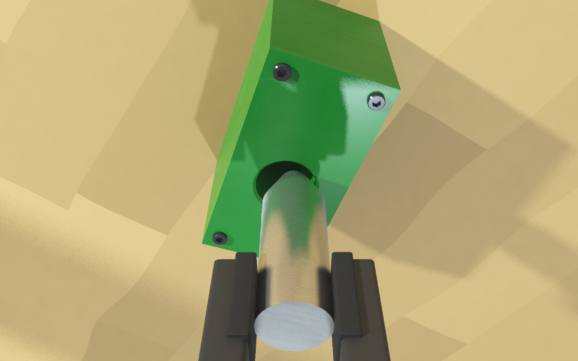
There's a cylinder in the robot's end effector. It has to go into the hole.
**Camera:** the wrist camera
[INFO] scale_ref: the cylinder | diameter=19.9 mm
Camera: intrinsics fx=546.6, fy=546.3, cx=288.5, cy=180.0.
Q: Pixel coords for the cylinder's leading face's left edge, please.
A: (280, 181)
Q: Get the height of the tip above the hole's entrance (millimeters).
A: 0.2
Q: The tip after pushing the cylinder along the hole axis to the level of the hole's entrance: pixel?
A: (293, 180)
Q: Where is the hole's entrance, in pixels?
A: (285, 187)
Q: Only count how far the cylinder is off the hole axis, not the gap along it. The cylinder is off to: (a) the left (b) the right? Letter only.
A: b
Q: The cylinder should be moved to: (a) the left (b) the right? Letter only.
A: a
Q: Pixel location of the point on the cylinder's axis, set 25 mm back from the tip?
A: (294, 234)
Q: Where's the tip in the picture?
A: (293, 181)
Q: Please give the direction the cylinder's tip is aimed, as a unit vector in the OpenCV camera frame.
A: [0.01, -0.62, 0.78]
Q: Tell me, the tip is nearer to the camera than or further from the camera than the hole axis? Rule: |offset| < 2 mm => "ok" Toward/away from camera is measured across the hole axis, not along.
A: nearer
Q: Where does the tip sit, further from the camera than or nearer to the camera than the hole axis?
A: nearer
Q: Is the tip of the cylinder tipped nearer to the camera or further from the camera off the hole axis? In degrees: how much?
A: 0 deg
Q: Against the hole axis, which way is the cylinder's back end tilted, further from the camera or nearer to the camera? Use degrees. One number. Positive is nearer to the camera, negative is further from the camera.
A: 0
